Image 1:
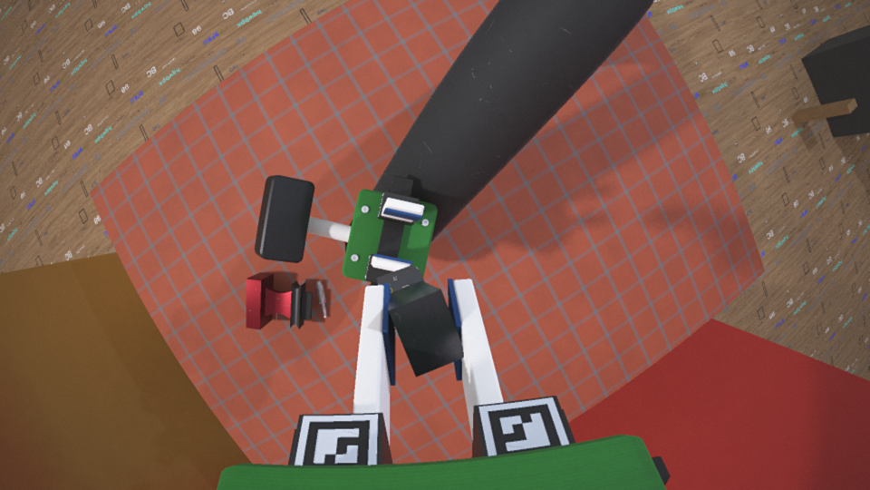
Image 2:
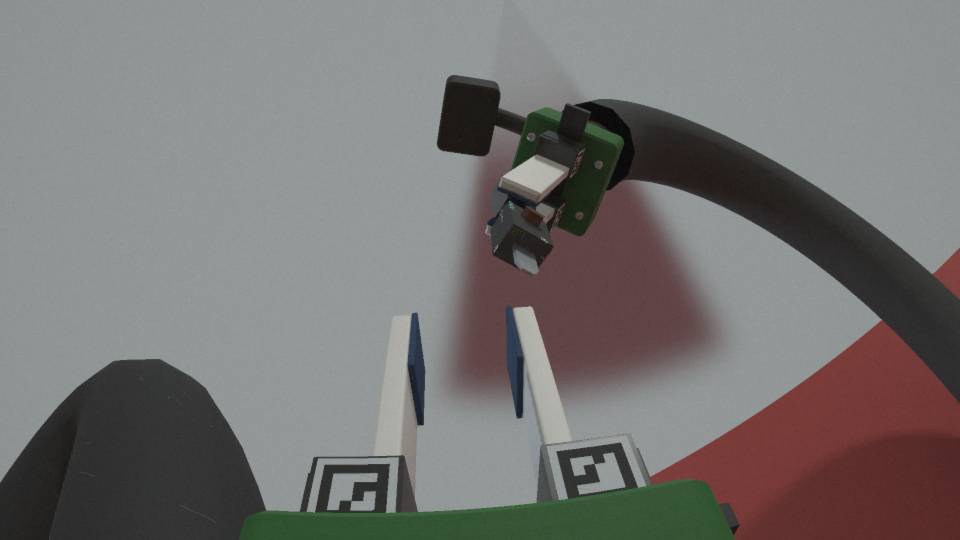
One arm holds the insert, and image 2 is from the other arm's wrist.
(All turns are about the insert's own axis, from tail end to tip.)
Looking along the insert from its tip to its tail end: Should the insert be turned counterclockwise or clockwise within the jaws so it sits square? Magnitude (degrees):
17° counterclockwise

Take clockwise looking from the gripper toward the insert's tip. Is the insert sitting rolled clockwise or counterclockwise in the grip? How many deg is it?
17° counterclockwise

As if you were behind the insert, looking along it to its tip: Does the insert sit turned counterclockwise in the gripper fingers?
Yes
